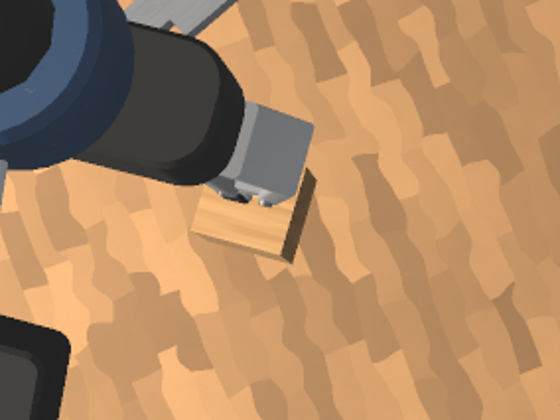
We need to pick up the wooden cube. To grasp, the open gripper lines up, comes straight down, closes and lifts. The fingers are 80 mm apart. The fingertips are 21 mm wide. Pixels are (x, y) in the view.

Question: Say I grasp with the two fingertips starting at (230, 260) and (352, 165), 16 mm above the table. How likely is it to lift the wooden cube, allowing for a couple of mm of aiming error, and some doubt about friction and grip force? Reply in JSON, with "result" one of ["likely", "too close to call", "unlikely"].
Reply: {"result": "too close to call"}
